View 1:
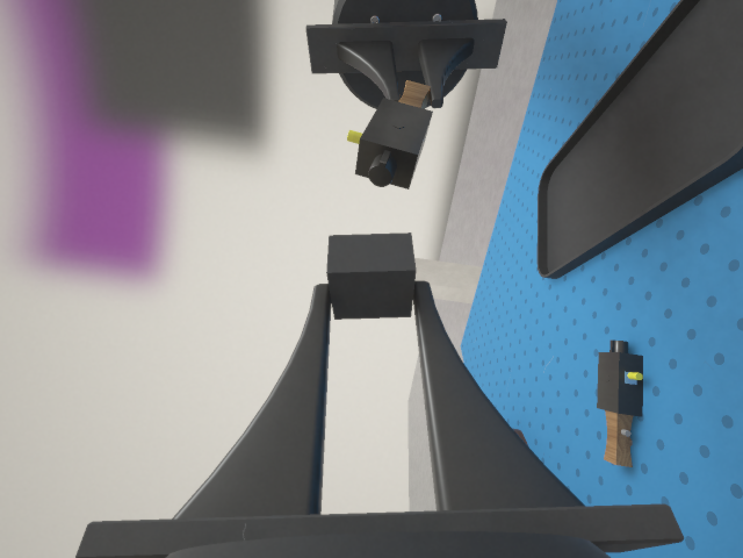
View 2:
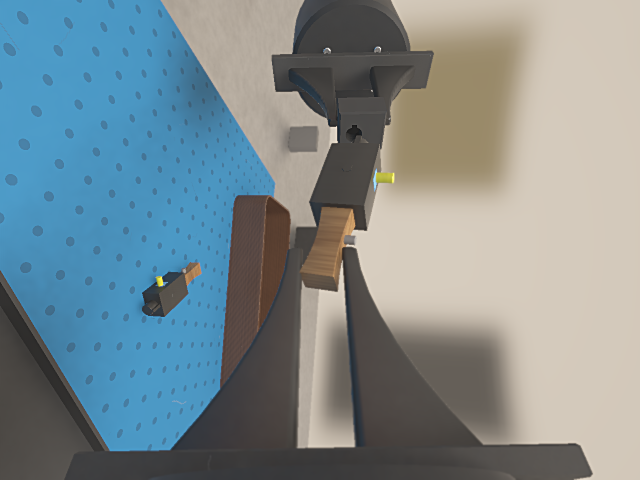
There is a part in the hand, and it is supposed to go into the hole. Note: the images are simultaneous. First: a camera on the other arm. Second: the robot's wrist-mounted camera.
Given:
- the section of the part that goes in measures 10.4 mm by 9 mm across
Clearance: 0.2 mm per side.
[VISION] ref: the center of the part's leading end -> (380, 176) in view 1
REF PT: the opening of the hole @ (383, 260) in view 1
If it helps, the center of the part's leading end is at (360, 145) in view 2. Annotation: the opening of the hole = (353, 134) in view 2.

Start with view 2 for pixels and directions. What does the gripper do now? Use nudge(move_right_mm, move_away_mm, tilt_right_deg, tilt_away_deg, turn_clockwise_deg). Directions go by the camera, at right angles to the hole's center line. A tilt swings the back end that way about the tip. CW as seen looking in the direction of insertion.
nudge(-2.4, 12.2, 16, -1, 10)
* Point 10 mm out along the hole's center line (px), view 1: (382, 238)
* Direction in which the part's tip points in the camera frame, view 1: [-0.25, 0.71, -0.66]
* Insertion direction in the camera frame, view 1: [0.02, 0.78, -0.63]
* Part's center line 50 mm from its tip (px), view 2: (335, 227)
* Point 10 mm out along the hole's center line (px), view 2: (355, 145)
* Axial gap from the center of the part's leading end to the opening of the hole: 28.5 mm
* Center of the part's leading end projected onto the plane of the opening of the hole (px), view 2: (355, 113)
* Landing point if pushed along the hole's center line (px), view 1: (383, 232)
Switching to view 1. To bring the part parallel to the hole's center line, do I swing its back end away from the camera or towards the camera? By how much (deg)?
Towards, 5°
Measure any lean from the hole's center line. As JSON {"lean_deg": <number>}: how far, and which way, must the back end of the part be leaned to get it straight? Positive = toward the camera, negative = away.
{"lean_deg": 5}
